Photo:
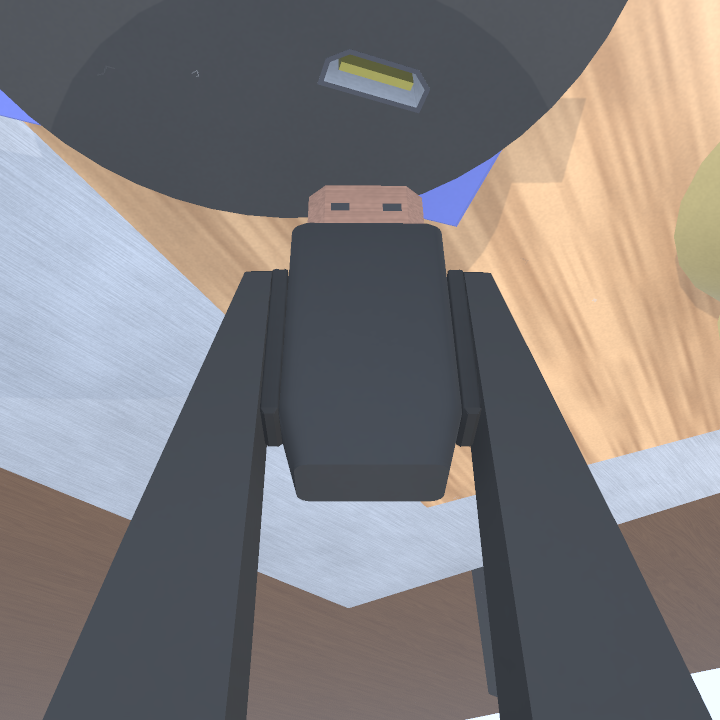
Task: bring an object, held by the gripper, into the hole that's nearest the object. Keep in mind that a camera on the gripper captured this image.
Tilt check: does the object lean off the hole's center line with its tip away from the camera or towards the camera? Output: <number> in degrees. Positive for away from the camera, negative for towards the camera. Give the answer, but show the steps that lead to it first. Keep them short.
If it were straight, the object would be seen about 40° from end-on
It's seen about 39° from end-on
Its rear end leans 40 - 39 = 1° towards the camera, so its tip points away from the camera
=> 1
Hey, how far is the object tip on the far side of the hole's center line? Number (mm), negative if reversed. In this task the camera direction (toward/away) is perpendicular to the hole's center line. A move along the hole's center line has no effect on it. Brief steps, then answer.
Tip at (365, 198), hole at (376, 79)
Gap along the axis ≈ 25.7 mm
Pushed straight in, it lands at (357, 82)
Its miss has a component of 1.0 px away from the camera
Scale that way ≈ 6.22 px/mm
Offset = 1.0 / 6.22 = 0.2 mm
=> 0.2
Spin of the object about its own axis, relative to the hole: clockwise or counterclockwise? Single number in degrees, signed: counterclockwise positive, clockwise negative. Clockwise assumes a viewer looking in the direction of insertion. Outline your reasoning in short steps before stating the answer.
Across its tip, its midline runs from (309, 198) to (421, 199)
Matched to the hole, that would run from (311, 184) to (417, 213)
So it's rolled about 18° counterclockwise
=> 18
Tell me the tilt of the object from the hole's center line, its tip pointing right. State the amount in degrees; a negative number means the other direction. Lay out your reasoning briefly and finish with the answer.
Tip at (365, 198)
30 mm back along its center line: (369, 393)
If it were straight, that would be at (378, 396)
The difference has a component of 9.3 px left
At about 10.02 px/mm, that's 9.3 / 10.02 = 0.9 mm
Its rear end leans asin(0.9 / 30) = 2° that way, so its tip points right
=> 2
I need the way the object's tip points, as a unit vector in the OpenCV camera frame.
[-0.01, -0.78, 0.63]
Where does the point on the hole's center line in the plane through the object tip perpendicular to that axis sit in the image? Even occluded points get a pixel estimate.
(388, 195)
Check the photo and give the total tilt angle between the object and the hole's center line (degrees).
2°
